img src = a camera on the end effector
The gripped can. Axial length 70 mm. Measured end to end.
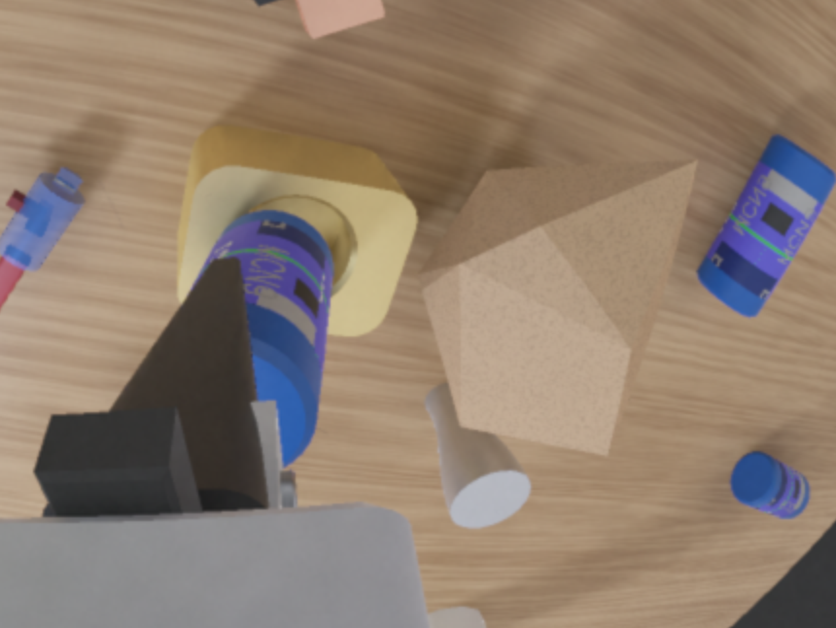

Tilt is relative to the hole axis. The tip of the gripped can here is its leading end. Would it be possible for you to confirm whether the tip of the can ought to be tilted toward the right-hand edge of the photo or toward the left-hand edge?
It ought to be tilted toward the left-hand edge.
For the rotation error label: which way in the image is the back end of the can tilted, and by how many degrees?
Left, 12°
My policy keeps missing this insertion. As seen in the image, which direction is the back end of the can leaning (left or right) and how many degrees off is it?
Left, 12 degrees
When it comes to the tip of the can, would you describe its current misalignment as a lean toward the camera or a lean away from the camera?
Away
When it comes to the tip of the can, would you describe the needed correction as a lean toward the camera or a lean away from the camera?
Toward
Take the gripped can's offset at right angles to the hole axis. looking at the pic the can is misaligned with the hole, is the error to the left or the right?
to the left
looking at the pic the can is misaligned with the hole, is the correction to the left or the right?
to the right
